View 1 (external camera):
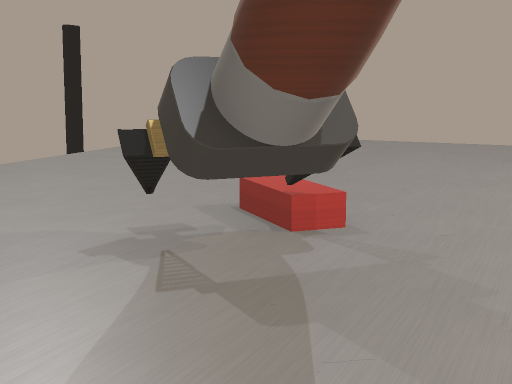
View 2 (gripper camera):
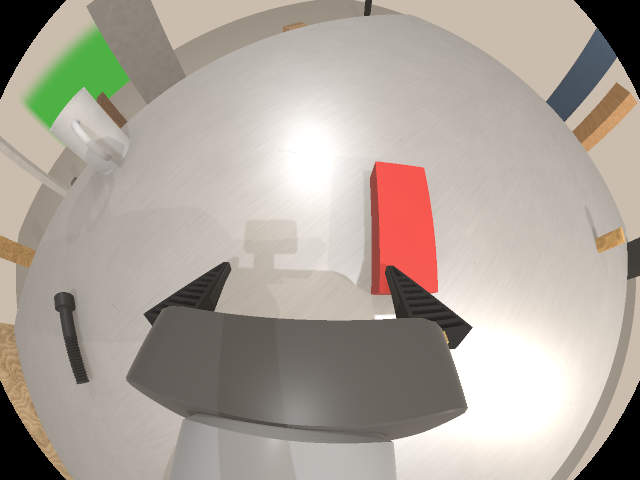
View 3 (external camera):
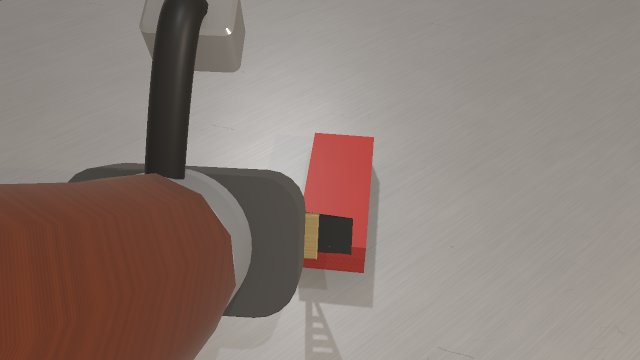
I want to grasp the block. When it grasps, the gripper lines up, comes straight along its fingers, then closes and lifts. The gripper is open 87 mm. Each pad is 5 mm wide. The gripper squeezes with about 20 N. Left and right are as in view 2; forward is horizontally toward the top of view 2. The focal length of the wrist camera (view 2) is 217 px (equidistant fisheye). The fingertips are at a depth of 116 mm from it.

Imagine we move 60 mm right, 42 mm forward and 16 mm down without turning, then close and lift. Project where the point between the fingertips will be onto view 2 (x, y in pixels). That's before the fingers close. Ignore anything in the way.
(396, 210)

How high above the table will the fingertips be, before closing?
13 mm

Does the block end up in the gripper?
Yes.
